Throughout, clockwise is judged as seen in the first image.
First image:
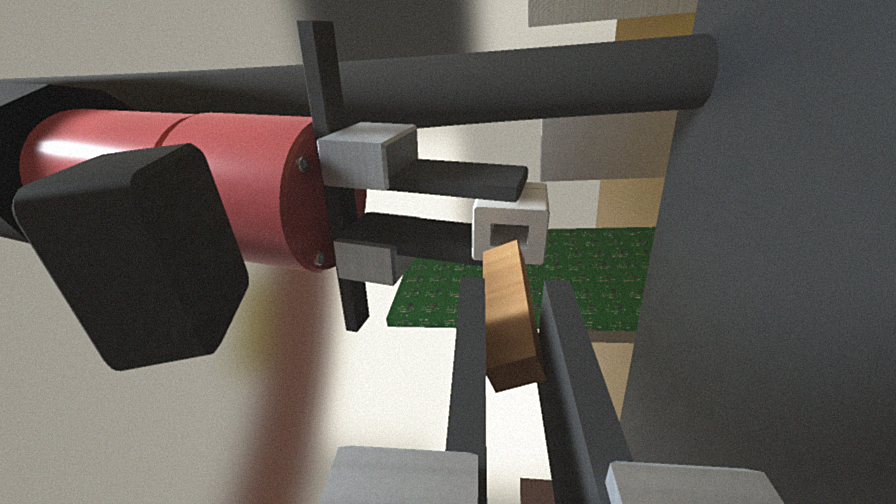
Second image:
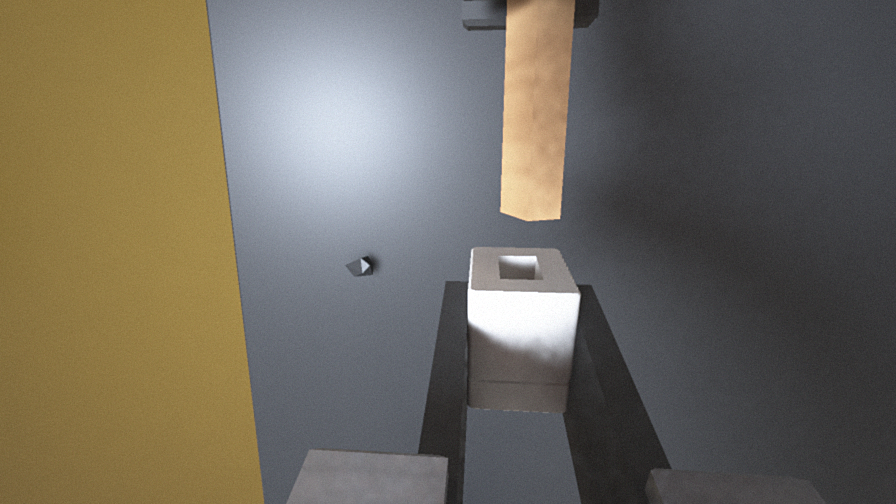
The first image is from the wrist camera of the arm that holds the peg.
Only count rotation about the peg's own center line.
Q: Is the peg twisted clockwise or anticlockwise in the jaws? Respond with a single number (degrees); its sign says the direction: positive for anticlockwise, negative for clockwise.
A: 24
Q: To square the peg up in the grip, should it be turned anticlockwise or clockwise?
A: Clockwise
